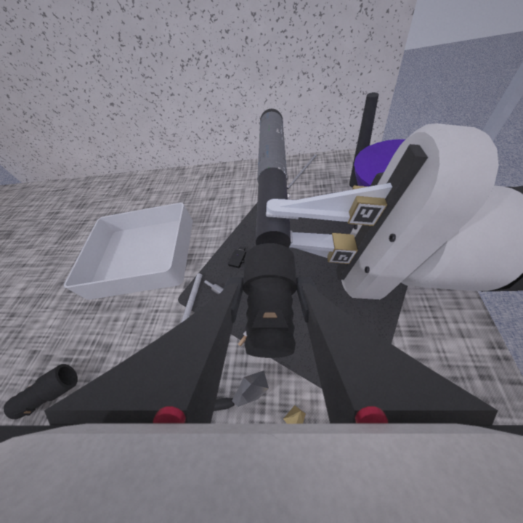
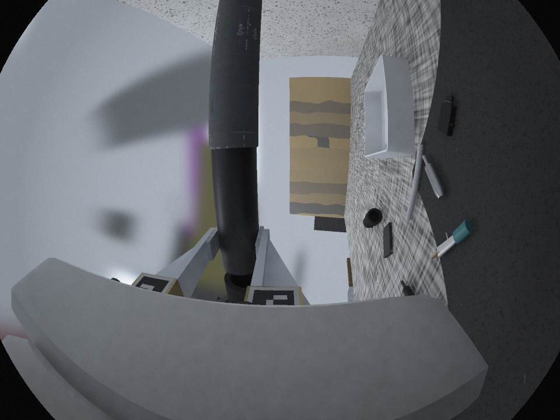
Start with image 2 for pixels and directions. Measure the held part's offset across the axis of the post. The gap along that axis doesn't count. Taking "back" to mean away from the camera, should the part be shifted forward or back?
forward
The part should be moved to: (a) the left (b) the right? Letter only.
a
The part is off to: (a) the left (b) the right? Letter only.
b
